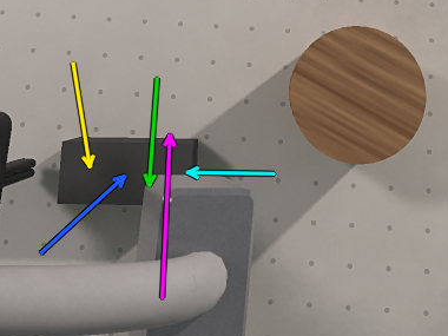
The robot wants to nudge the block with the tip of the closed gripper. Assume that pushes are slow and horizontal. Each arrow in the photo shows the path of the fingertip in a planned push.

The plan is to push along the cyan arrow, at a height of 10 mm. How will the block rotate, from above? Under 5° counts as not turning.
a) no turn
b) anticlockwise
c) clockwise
a
